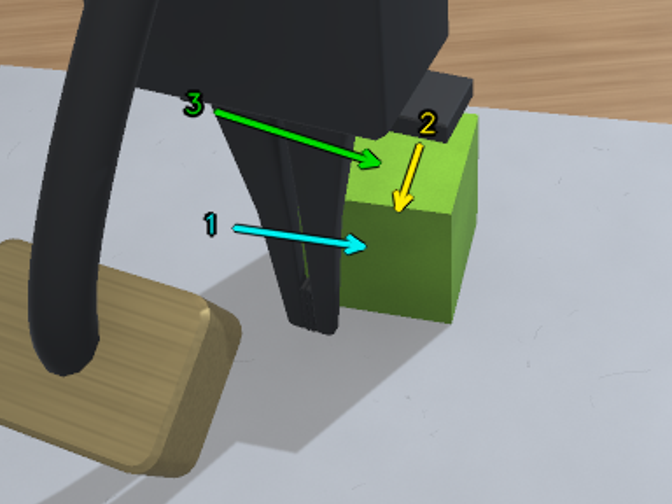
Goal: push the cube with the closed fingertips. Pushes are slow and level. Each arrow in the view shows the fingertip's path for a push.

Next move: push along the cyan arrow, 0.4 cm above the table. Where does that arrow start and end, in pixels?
From (235, 228) to (362, 246)

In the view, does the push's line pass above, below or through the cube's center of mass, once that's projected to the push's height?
Through it

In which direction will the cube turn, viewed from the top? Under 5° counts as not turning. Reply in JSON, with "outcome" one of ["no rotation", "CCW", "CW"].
{"outcome": "no rotation"}
